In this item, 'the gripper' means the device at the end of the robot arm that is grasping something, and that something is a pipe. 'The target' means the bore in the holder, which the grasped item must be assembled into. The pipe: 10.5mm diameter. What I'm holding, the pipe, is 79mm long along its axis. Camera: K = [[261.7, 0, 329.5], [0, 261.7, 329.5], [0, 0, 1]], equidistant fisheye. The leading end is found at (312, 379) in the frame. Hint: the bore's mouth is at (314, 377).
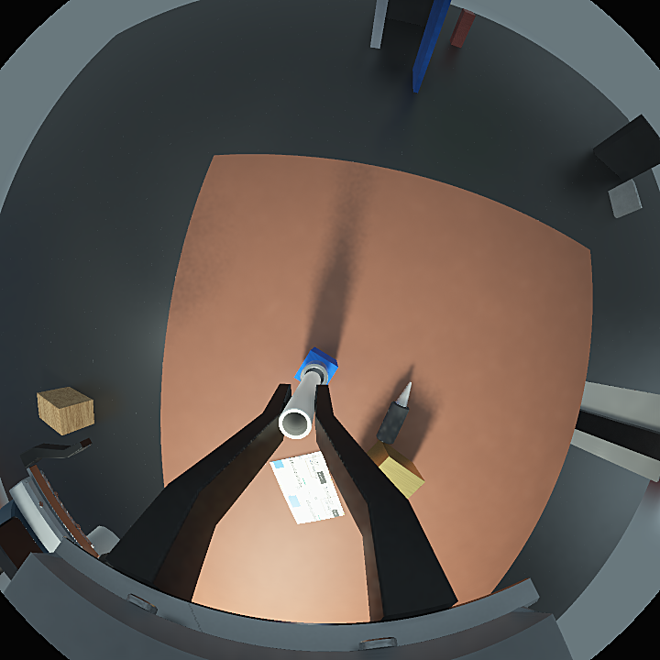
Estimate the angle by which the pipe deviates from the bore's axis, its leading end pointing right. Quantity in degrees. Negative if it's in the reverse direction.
0
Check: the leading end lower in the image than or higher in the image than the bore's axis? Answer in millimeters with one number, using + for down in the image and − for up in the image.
0.0
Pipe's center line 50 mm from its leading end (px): (303, 400)
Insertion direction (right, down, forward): [0.00, 0.01, 1.00]
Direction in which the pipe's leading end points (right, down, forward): [0.00, 0.01, 1.00]
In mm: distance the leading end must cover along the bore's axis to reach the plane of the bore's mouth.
Hard to tell when looking along the axis: roughly 0 to 13 mm. A look from the side would help.
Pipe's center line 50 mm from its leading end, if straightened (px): (303, 400)
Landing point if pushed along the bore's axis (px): (312, 377)
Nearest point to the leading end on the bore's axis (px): (313, 379)
